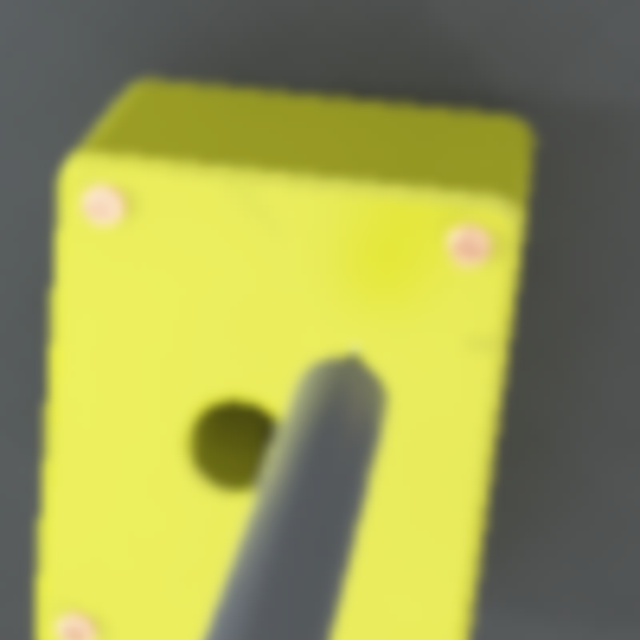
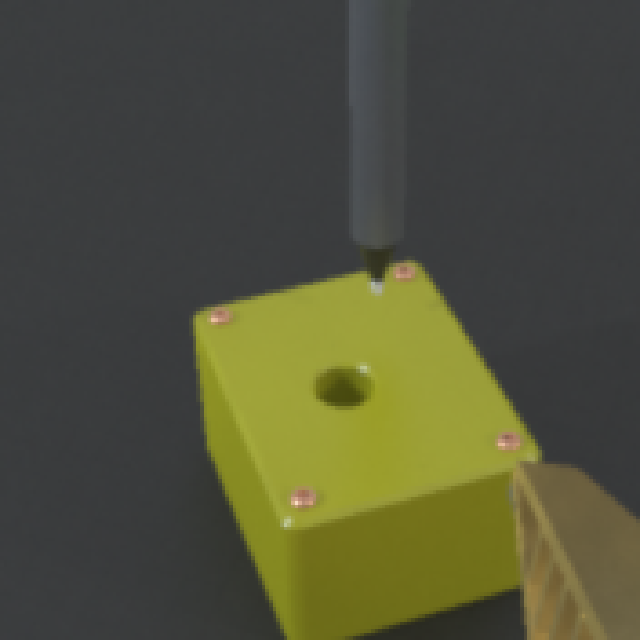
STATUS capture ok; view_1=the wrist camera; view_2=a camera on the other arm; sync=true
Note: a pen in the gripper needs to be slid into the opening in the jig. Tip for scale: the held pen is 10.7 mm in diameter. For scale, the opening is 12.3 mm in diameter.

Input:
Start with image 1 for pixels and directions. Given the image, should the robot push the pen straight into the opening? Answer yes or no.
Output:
No. Move the pen 0.9 cm left and 1.9 cm to the far side. Then guide it straight in.
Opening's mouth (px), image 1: [236, 448]
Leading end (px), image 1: [355, 353]
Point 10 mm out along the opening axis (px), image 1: [224, 479]
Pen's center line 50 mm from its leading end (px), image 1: [302, 527]
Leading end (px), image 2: [377, 293]
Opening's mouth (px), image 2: [344, 384]
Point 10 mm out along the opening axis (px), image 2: [343, 347]
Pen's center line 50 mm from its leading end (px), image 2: [378, 87]
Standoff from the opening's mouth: 0.7 cm
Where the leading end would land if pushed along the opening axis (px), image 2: [377, 319]
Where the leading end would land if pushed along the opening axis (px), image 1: [362, 332]
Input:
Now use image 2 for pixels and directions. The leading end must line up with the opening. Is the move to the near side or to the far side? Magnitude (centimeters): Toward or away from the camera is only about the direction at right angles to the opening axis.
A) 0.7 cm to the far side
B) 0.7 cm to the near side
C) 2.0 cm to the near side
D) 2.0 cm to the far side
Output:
C
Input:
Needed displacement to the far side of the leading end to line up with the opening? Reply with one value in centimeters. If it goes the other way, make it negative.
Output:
-2.0
